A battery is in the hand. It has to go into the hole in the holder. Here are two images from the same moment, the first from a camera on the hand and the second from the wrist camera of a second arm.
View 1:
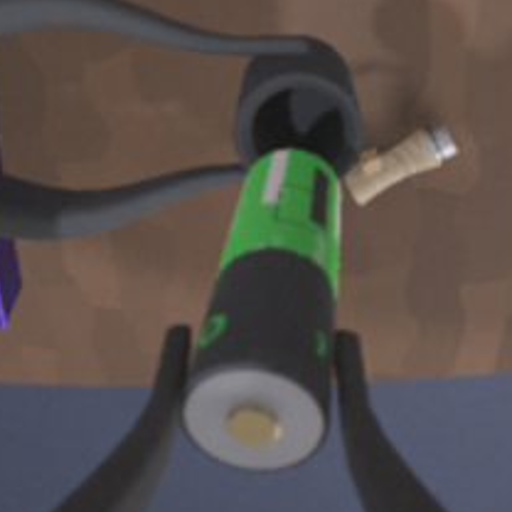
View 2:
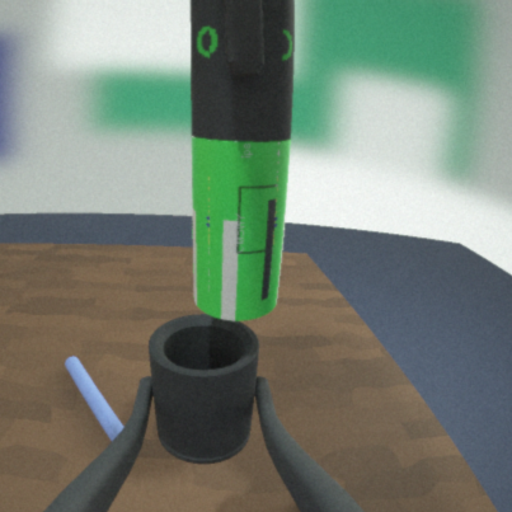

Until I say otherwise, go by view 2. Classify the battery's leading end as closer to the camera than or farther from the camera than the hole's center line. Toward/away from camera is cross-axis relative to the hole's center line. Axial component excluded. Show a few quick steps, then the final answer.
View 2: leading end at [235, 298], hole at [203, 340]
View 1: leading end at [292, 193], hole at [298, 136]
Let g be the gap along the axis, d the offset away from view 2's camera, and s the offset to the right in view 2
s ≈ 8.0 mm
In view 2 it looks 10.6 mm out along the axis: 0.84 g + 0.55 d - 0.03 s = 10.6
In view 1 it looks -1.7 mm across the axis (right is positive): 1.0 d - 0.09 s = -1.7
Solving: g = 13.5 mm, d = -1.0 mm
Answer: Closer
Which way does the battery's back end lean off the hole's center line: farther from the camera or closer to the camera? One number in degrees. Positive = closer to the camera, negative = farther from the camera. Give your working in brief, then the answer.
If it were straight, the battery would be seen about 63° from end-on
It's seen about 59° from end-on
Its back end leans 63 - 59 = 4° closer to the camera, so its leading end points farther from the camera
Answer: +4
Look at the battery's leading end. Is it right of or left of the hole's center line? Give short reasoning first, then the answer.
Leading end at [235, 298], hole at [203, 340]
Gap along the axis ≈ 13.6 mm
Pushed straight in, it lands at [233, 343]
Its miss has a component of 29.6 px right
Scale that way ≈ 3.69 px/mm
Offset = 29.6 / 3.69 = 8.0 mm
Answer: Right
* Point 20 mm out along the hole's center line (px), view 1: [299, 173]
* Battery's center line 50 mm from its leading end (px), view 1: [268, 334]
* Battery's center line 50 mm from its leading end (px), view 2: [242, 89]
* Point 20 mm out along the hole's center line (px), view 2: [203, 272]
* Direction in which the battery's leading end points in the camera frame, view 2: [0.00, 0.86, 0.52]
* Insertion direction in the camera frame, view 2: [0.00, 0.89, 0.45]
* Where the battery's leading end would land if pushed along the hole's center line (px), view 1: [292, 167]
